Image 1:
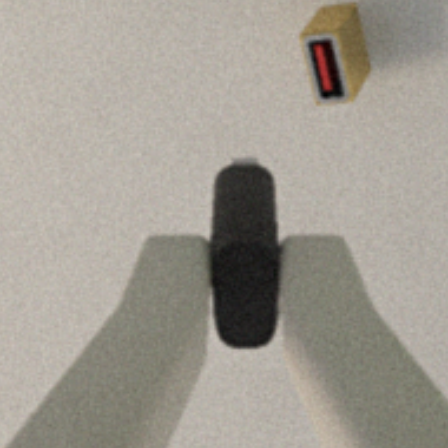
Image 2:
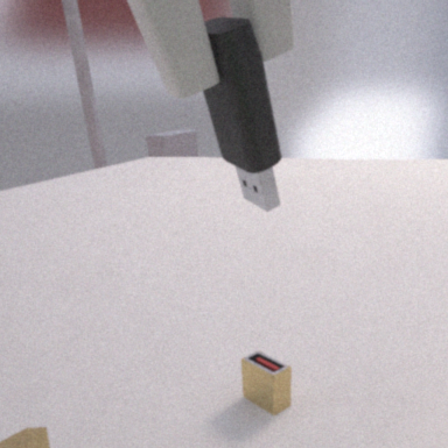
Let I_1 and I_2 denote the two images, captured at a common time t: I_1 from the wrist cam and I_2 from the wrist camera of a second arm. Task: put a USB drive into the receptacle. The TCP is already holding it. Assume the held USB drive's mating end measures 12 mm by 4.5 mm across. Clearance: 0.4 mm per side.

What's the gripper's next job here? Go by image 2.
Swing the USB drive's back end 11° right and 17° to the far side, pivoting on its tip. Roll it 12° counterclockwise, as seen from its back end. Then slide it straight in.

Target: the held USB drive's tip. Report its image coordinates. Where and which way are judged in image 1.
(245, 190)

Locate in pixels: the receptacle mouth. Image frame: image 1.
(326, 69)

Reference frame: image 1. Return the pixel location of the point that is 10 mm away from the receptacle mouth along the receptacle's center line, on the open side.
(312, 89)

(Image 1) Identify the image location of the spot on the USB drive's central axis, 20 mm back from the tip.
(245, 237)

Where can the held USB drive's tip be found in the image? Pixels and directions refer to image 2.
(261, 201)

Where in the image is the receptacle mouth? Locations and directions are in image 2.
(265, 362)

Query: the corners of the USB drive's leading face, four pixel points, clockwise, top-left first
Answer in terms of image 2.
(243, 199), (256, 191), (281, 205), (267, 212)

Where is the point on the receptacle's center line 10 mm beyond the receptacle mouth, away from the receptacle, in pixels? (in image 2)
(265, 335)

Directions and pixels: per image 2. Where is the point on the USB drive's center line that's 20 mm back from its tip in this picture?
(243, 126)

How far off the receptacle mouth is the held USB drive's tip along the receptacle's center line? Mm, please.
51 mm

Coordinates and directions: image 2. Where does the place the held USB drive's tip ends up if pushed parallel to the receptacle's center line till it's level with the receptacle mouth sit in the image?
(266, 362)

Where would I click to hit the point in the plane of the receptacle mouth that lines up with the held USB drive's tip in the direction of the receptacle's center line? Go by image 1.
(325, 69)
